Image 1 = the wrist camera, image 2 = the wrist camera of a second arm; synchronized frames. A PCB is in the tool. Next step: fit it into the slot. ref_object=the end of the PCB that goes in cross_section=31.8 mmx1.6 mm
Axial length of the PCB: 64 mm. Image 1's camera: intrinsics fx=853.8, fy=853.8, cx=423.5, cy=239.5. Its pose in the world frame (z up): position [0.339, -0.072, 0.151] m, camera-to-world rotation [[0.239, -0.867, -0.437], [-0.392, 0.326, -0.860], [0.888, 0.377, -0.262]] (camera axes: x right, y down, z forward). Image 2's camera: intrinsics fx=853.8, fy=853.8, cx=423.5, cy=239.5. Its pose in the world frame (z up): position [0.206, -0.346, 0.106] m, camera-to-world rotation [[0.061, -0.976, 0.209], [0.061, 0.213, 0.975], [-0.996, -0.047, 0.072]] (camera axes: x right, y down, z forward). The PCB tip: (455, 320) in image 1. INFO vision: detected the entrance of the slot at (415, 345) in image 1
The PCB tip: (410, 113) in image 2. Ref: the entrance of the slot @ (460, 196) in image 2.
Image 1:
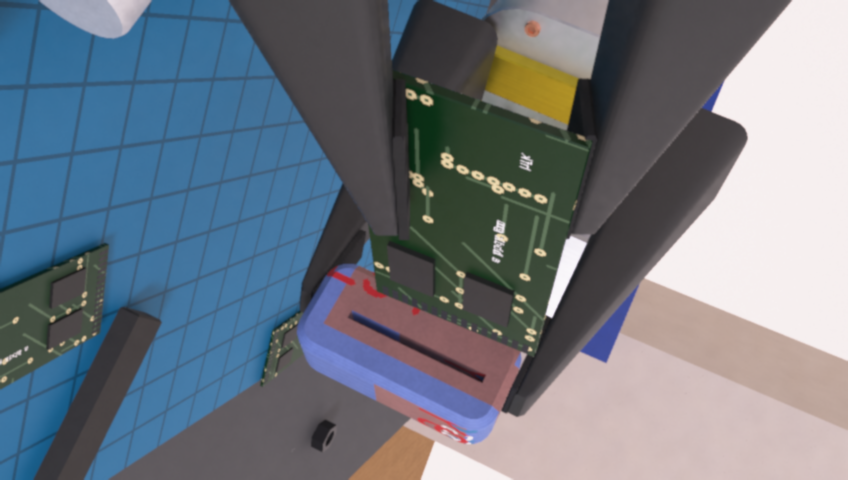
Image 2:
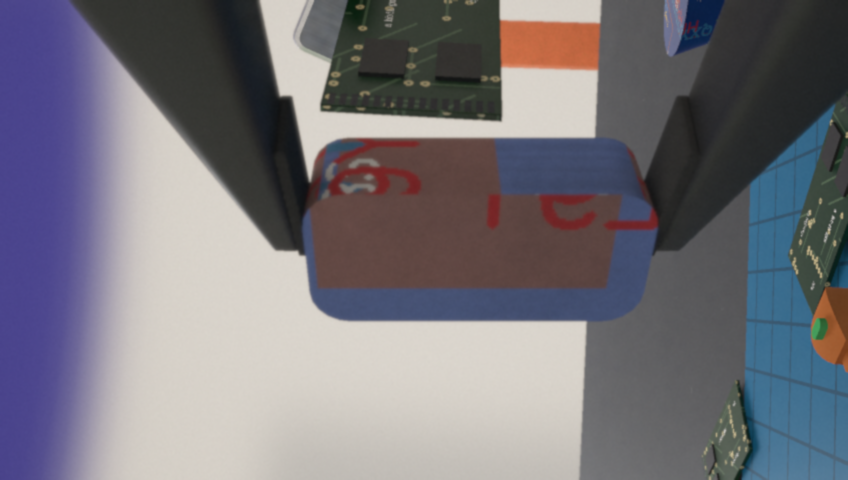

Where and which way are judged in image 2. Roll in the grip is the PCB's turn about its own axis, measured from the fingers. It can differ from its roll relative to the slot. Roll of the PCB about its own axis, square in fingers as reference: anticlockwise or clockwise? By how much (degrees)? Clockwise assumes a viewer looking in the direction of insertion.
25 degrees clockwise
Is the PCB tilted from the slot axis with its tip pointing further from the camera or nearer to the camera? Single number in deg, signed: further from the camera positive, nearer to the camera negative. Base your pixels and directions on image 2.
4
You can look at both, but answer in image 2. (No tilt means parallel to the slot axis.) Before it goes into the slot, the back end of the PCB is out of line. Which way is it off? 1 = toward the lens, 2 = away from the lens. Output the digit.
1
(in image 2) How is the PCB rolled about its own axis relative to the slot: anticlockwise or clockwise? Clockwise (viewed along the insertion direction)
anticlockwise
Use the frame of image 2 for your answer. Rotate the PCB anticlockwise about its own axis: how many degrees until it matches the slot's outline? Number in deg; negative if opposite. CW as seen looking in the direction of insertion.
-2
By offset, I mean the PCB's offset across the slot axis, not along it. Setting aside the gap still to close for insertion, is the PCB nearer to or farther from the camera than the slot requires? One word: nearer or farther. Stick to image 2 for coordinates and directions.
nearer
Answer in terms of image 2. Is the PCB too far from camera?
No
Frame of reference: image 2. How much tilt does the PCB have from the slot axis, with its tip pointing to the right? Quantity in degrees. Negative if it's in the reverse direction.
-3
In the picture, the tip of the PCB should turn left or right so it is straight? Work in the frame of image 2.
right
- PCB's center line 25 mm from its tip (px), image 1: (458, 255)
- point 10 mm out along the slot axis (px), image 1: (415, 330)
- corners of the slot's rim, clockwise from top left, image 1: (351, 310), (486, 374), (482, 383), (347, 317)
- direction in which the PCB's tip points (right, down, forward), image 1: [0.01, 0.50, 0.87]
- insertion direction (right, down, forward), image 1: [-0.01, 0.42, 0.91]
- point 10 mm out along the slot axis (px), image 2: (458, 161)
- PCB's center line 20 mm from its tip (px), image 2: (417, 55)
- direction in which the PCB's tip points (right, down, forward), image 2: [-0.05, 0.66, -0.74]
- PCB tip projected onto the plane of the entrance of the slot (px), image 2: (408, 193)
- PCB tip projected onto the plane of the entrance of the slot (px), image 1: (450, 359)
